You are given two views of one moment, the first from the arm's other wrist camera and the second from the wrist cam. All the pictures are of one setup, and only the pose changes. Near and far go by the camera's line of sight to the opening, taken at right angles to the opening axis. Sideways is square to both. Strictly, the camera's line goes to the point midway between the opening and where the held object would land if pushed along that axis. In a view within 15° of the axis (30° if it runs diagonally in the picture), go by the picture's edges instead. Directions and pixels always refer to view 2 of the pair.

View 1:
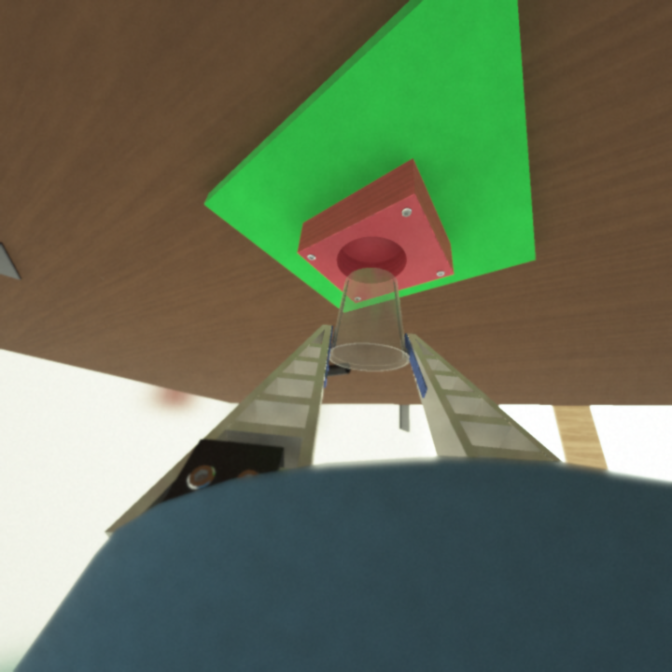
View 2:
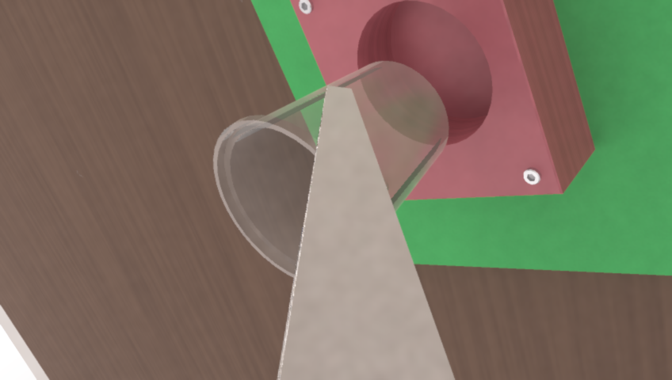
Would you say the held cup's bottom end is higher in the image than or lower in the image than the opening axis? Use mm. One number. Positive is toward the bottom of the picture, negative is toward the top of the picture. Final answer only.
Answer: 3.5
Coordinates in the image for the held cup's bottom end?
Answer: (397, 115)

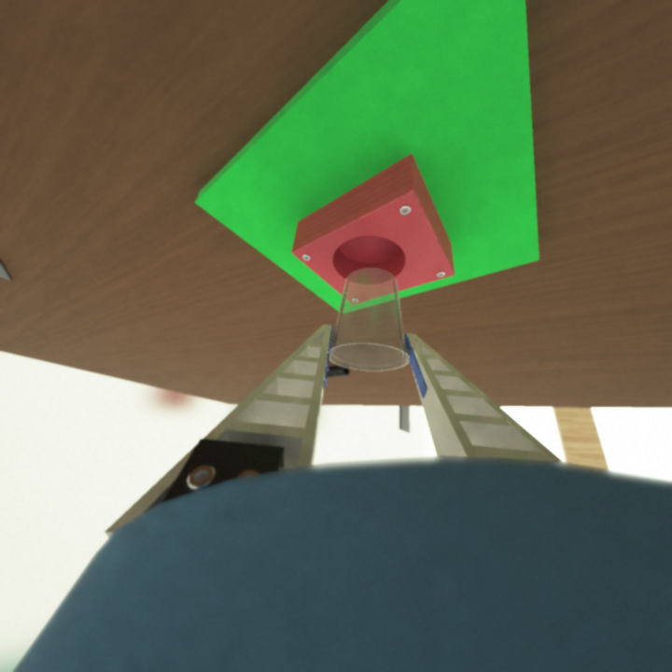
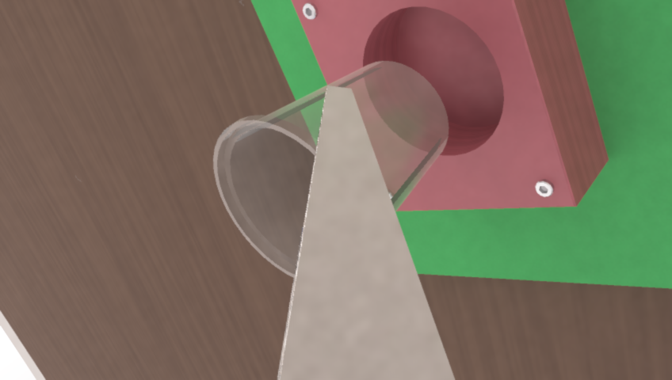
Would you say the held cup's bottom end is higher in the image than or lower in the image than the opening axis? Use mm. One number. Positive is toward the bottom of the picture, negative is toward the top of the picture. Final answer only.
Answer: 0.7
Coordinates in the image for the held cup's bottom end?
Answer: (397, 115)

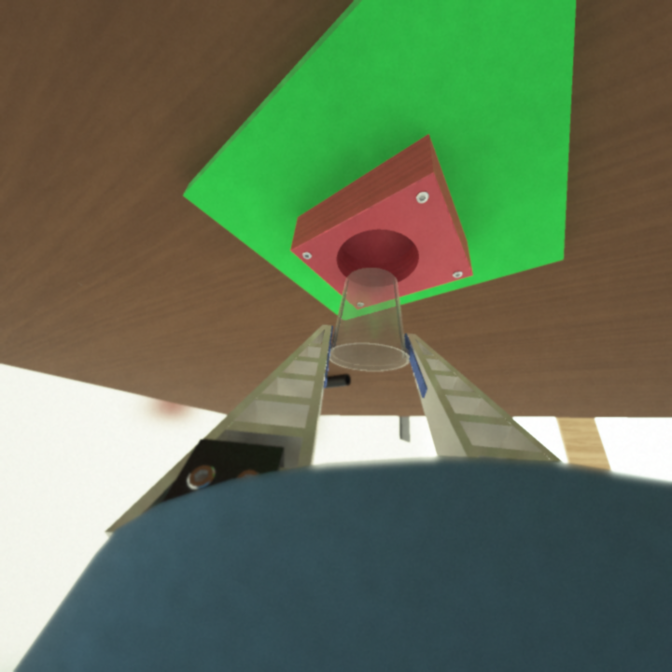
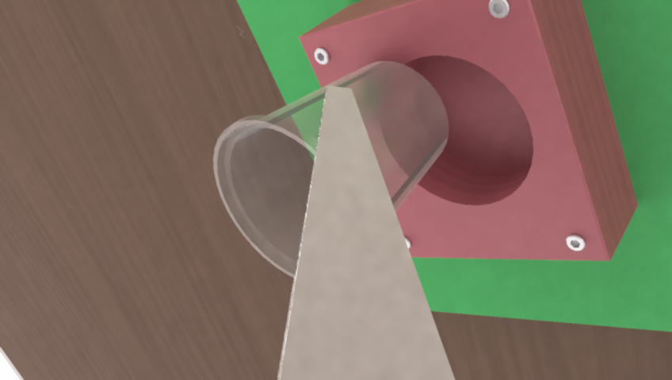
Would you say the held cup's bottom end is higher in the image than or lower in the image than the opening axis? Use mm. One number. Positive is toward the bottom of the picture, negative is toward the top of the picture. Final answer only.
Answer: -11.2
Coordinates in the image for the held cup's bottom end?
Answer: (397, 115)

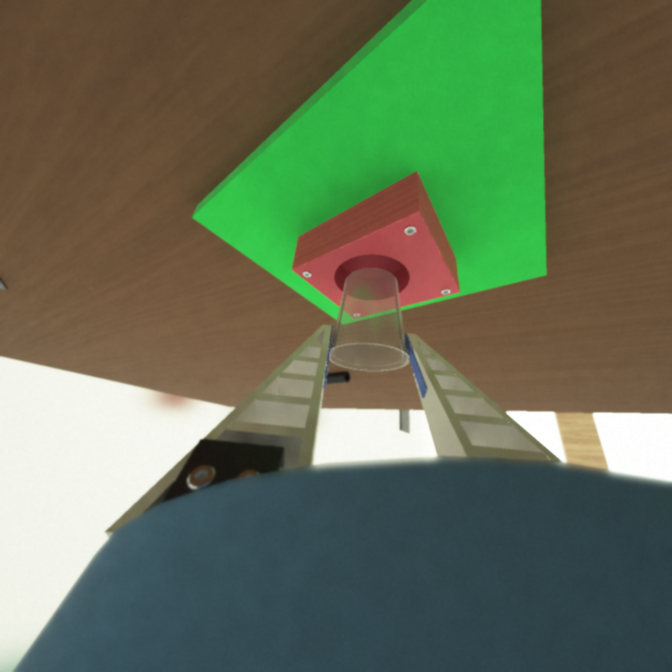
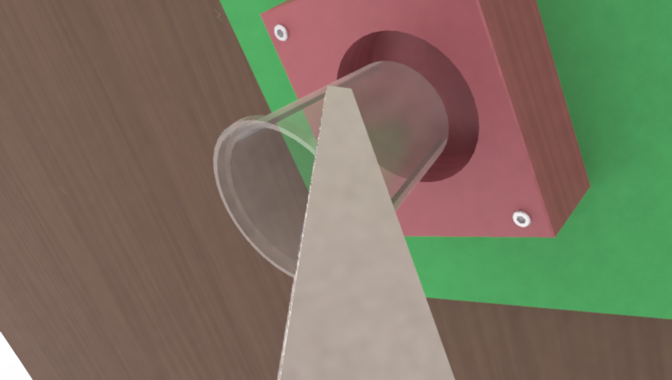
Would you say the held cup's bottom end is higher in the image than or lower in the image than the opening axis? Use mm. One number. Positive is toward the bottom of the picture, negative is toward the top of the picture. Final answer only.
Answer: 0.0
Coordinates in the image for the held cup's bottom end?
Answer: (397, 115)

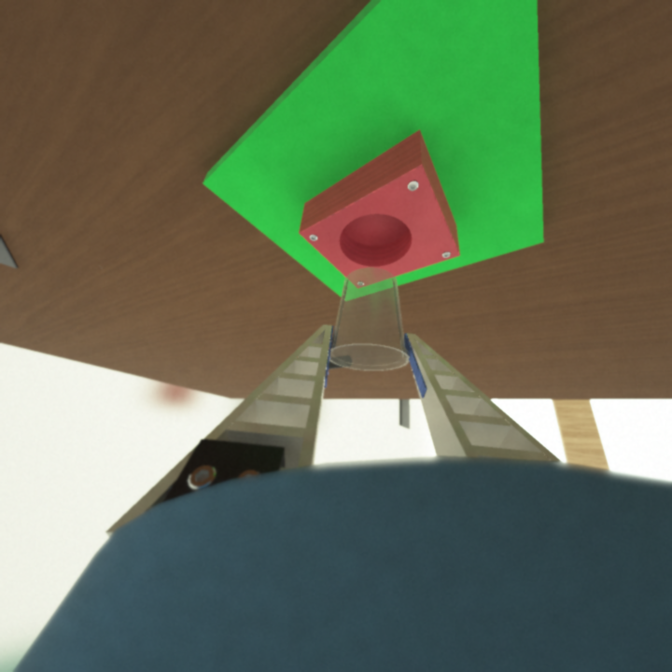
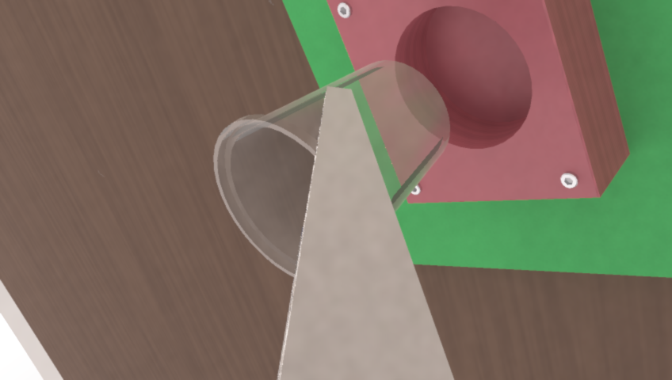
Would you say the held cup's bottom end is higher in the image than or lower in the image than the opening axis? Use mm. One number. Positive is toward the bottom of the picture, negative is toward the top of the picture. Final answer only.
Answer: -2.7
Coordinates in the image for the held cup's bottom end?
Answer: (398, 115)

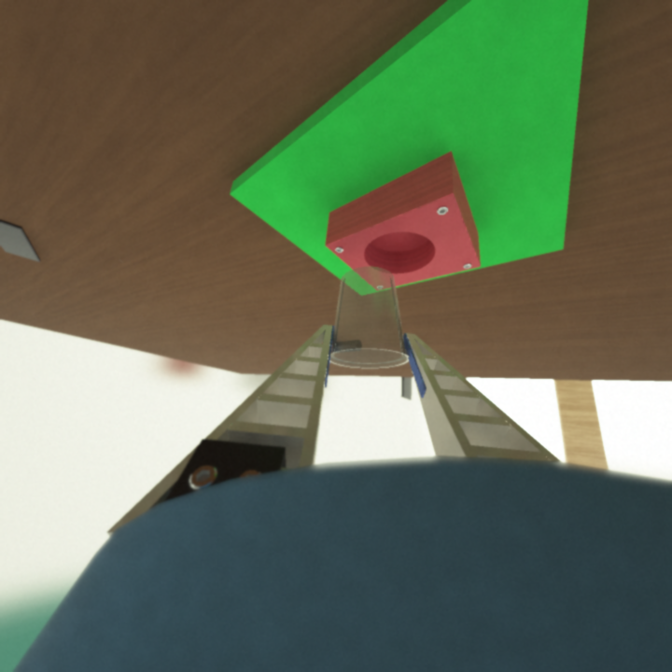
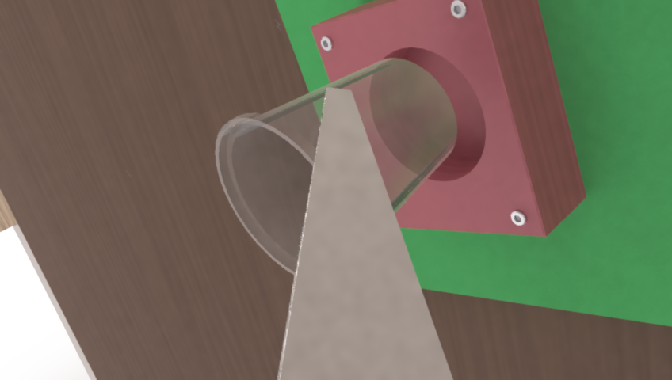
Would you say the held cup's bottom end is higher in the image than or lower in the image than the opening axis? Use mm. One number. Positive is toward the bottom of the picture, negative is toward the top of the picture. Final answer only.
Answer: -2.7
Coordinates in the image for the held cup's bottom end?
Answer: (407, 113)
